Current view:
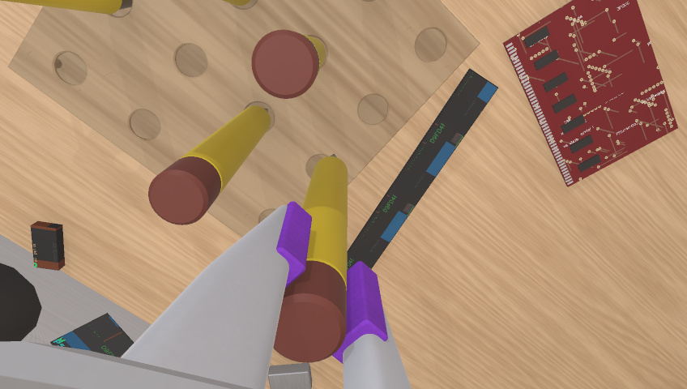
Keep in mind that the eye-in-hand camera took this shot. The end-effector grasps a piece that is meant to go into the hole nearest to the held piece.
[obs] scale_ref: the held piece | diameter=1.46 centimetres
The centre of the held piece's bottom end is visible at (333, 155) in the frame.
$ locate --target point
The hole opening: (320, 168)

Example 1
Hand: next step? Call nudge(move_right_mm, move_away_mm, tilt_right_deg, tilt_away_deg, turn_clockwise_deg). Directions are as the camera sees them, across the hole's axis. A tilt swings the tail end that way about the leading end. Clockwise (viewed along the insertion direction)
nudge(-6.4, 10.1, 2, 2, 0)
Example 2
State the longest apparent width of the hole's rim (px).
28
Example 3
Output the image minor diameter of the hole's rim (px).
27
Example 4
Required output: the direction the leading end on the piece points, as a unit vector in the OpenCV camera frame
[0.01, -0.31, 0.95]
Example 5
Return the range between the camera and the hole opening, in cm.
21.9 cm
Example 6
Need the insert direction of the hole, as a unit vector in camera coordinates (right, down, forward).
[-0.02, -0.35, 0.94]
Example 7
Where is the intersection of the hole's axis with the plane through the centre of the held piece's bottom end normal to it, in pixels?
(320, 173)
